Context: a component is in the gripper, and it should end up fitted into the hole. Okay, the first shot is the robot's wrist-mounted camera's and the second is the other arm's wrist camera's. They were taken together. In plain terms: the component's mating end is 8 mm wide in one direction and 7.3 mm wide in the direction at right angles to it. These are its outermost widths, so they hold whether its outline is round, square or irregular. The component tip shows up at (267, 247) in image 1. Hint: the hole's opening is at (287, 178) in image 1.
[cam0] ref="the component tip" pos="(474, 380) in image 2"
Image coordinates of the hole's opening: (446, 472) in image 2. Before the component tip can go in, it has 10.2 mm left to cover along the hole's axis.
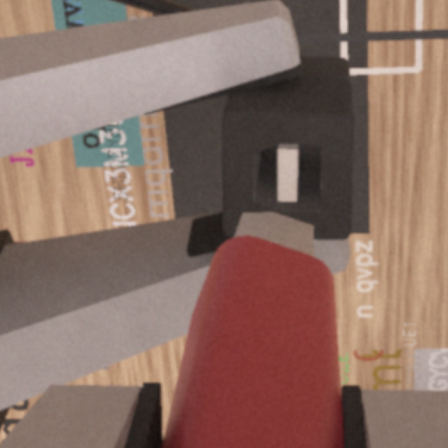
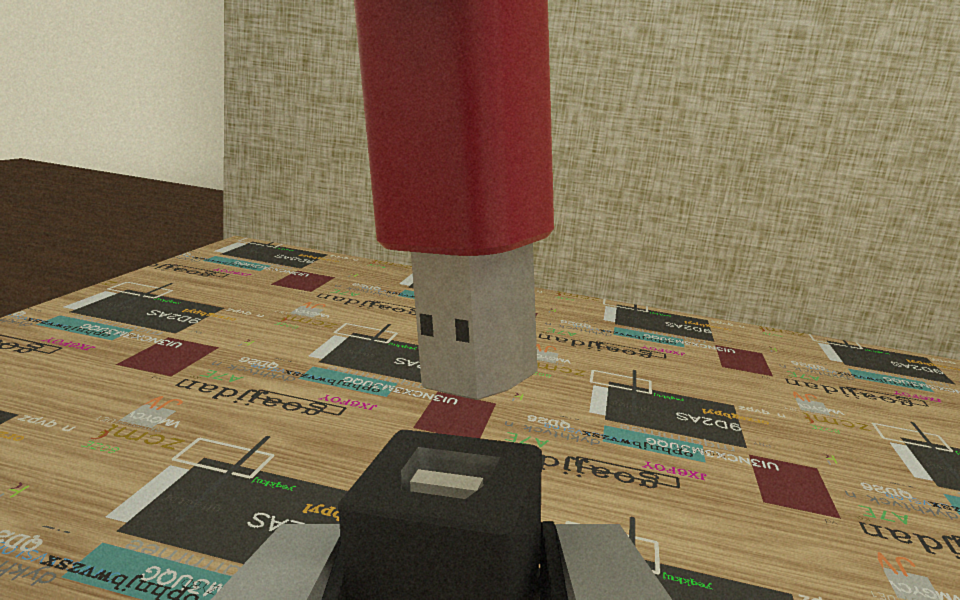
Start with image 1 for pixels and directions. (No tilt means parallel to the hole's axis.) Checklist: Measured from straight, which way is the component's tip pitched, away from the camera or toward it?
The tip is pitched 3° away from the camera.

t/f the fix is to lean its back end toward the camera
false

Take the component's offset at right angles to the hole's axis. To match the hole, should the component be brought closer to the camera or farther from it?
Closer

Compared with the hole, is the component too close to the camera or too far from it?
Too far

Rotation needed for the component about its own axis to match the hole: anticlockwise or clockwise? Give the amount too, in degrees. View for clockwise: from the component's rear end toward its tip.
19° anticlockwise

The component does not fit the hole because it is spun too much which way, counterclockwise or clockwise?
clockwise

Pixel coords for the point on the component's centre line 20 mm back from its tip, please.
(258, 347)

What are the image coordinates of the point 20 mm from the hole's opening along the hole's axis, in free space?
(279, 263)

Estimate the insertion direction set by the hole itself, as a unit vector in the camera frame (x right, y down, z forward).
[0.03, -0.29, 0.96]

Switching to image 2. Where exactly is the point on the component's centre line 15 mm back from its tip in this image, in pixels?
(464, 202)

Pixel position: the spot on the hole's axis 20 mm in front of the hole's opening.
(440, 261)

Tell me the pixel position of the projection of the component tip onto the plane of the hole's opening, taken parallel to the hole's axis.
(476, 486)

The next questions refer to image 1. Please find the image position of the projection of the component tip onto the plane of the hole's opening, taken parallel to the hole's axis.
(272, 205)

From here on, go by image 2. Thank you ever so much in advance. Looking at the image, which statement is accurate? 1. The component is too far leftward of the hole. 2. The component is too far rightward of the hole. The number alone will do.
2

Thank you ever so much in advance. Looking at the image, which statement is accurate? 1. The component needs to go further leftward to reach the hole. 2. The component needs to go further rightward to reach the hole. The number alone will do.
1
